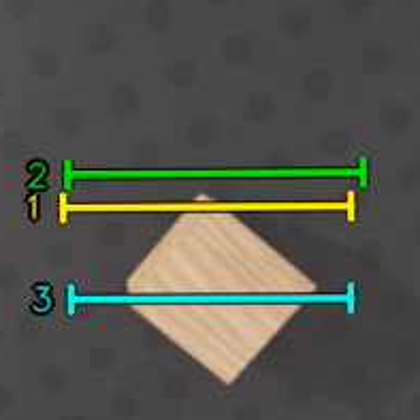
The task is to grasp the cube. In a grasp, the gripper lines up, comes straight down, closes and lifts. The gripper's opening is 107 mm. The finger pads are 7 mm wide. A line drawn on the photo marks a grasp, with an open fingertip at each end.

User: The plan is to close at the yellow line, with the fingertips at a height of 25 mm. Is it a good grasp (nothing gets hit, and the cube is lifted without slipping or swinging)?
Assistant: No.
